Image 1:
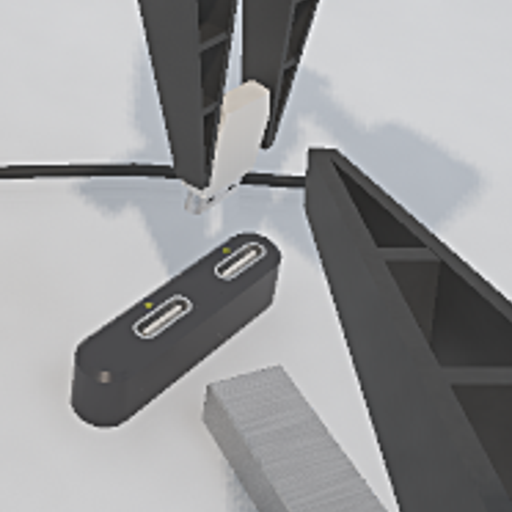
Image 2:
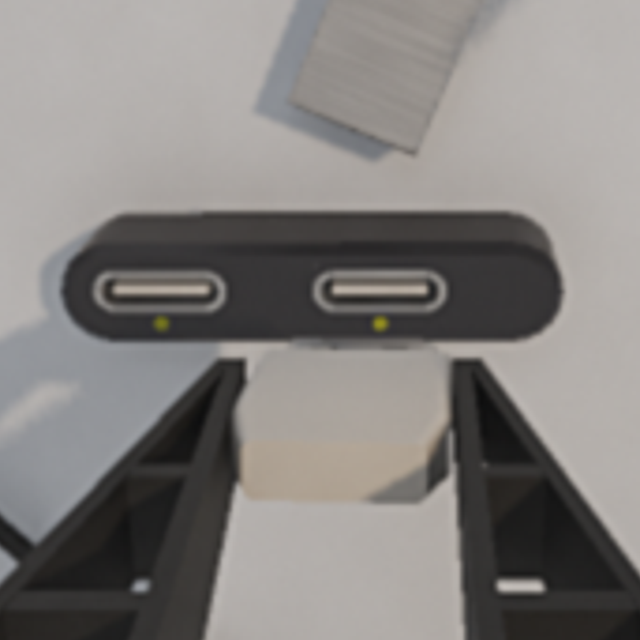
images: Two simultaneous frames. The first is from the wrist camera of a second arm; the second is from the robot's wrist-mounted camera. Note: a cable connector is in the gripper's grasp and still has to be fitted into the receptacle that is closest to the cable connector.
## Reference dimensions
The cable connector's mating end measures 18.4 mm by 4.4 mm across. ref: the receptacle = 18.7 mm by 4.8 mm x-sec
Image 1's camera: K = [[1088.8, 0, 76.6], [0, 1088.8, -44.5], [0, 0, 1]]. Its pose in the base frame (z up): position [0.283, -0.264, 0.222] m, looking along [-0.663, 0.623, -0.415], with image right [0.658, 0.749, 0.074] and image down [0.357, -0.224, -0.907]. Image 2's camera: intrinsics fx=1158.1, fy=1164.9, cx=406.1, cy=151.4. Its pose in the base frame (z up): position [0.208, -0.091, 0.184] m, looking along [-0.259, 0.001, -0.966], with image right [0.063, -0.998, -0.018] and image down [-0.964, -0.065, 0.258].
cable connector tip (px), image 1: [211, 198]
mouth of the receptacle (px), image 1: [163, 316]
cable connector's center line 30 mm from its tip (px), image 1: [239, 98]
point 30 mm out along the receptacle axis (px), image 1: [175, 225]
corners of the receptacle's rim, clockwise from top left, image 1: [133, 328], [178, 295], [192, 305], [146, 338]
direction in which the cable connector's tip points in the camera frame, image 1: [-0.16, 0.88, 0.46]
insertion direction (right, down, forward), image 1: [-0.07, 0.91, 0.41]
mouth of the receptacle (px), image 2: [379, 291]
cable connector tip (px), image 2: [361, 358]
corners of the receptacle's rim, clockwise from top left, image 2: [319, 276], [439, 276], [439, 305], [320, 305]
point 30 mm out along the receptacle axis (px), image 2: [370, 378]
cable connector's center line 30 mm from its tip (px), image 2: [334, 470]
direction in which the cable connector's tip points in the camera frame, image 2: [0.04, -0.16, 0.99]
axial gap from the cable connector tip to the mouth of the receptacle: 43.8 mm
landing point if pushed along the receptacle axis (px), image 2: [377, 234]
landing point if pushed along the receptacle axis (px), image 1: [190, 335]
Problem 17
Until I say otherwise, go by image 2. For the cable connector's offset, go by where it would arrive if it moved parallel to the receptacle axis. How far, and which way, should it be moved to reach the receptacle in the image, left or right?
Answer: 1.3 mm right
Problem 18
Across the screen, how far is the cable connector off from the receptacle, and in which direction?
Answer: 1.3 mm to the left
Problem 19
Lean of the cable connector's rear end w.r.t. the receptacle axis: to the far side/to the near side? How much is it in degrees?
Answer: near side, 5.4°
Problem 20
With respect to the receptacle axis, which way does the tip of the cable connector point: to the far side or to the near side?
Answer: far side
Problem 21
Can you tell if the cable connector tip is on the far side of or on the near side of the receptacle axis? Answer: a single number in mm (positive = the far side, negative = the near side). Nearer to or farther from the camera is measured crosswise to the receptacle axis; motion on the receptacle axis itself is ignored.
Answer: -9.1
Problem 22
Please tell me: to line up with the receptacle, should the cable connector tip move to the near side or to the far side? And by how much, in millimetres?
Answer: far side, 9.1 mm
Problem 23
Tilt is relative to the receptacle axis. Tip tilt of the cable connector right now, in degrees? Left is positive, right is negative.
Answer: -2.1°
